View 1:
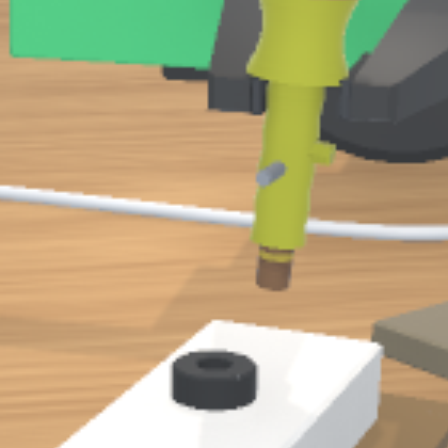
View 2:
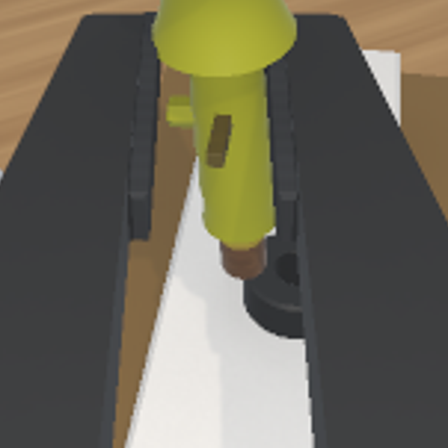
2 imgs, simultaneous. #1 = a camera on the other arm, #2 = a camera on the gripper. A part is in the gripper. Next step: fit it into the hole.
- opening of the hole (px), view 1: (214, 363)
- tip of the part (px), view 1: (272, 285)
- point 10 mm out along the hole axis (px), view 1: (216, 294)
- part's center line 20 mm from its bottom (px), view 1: (289, 144)
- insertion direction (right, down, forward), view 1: [-0.02, 0.90, 0.43]
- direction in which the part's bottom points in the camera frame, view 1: [-0.09, 0.89, 0.45]
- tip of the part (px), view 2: (244, 262)
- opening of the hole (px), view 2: (295, 267)
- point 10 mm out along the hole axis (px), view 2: (298, 200)
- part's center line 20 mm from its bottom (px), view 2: (230, 110)
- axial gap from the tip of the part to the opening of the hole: 9.3 mm
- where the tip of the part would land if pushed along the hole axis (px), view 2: (243, 326)
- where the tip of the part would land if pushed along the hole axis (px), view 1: (269, 348)
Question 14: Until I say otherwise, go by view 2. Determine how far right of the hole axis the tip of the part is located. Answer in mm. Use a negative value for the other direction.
-5.7
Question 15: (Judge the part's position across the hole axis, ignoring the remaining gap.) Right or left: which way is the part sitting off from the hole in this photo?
left
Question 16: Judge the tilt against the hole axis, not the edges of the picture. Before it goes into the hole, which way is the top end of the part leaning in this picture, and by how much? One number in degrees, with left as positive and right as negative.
5°
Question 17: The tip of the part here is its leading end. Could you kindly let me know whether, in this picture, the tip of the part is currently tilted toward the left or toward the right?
The tip is tilted toward the right.
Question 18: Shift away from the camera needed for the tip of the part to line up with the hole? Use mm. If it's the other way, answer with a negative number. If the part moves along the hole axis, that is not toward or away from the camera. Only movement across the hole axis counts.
8.8
